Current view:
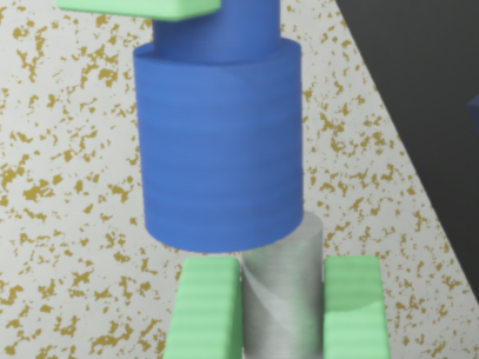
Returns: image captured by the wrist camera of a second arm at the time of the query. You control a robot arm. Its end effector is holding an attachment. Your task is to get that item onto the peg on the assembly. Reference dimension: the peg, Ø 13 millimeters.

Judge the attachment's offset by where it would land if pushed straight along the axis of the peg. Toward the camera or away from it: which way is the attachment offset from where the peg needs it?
Toward
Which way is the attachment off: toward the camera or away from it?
Toward the camera, 11.2 mm.
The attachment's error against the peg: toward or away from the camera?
Toward
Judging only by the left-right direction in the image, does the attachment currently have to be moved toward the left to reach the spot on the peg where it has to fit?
No
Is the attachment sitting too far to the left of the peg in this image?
Yes
